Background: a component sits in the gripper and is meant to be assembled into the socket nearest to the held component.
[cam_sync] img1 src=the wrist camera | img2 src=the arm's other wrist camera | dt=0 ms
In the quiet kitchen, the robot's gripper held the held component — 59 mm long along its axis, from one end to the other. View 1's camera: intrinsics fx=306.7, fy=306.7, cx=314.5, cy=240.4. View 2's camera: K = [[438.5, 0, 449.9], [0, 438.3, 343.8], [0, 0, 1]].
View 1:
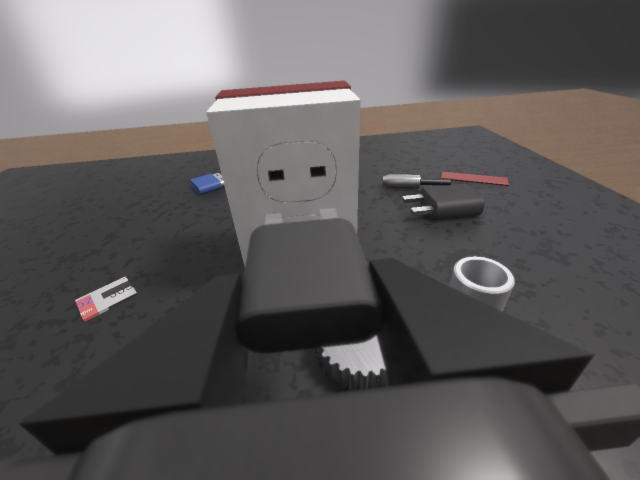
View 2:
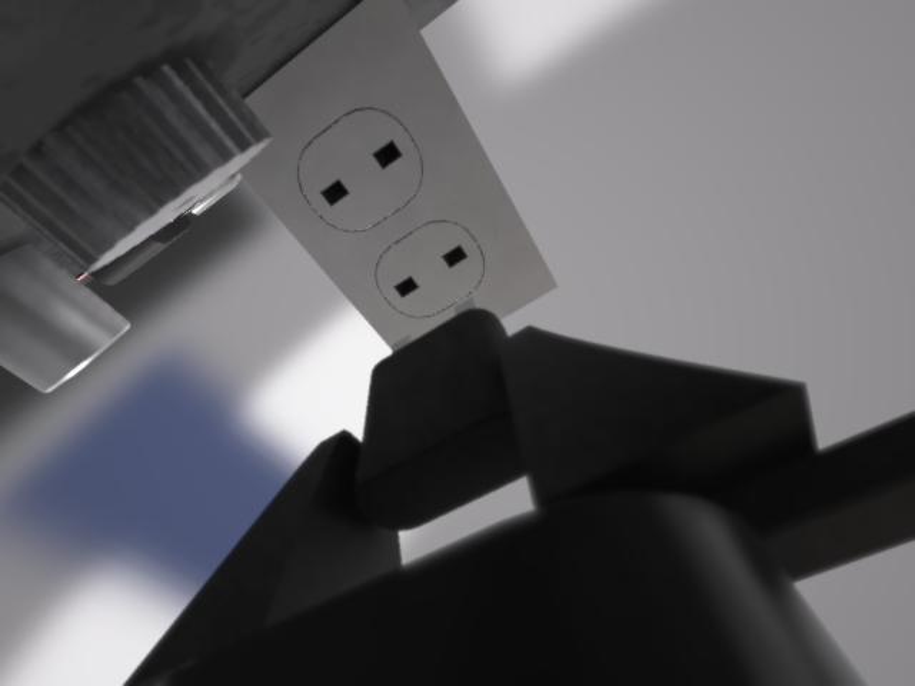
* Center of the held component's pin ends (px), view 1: (300, 215)
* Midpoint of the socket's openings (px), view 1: (297, 173)
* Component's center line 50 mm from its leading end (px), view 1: (309, 305)
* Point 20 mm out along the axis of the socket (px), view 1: (298, 190)
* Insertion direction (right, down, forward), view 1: [-0.08, -0.57, 0.82]
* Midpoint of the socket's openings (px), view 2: (430, 272)
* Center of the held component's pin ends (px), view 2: (434, 325)
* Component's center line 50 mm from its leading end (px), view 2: (446, 445)
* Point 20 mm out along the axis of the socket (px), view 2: (432, 294)
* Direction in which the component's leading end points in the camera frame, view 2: [-0.08, -0.52, 0.85]
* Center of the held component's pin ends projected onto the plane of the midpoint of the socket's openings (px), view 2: (429, 271)
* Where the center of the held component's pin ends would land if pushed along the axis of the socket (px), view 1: (297, 174)
